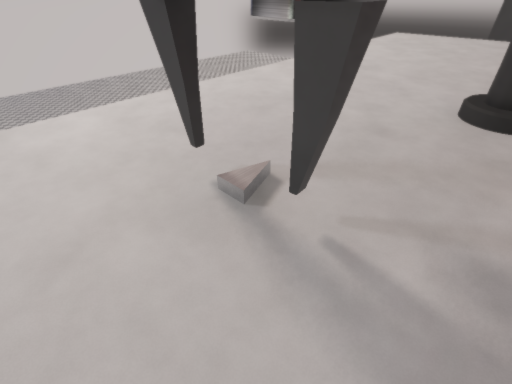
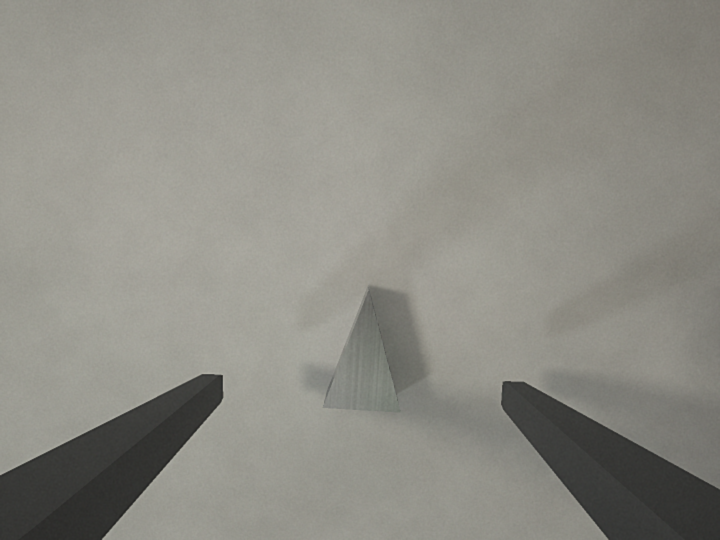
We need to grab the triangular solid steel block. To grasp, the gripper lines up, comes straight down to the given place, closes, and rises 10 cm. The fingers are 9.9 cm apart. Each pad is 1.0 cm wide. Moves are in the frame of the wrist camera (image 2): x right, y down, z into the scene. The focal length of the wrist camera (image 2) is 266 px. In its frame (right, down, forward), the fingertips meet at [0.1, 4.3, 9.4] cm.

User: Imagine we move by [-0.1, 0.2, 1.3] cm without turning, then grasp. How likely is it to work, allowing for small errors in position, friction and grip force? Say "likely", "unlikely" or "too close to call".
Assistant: likely
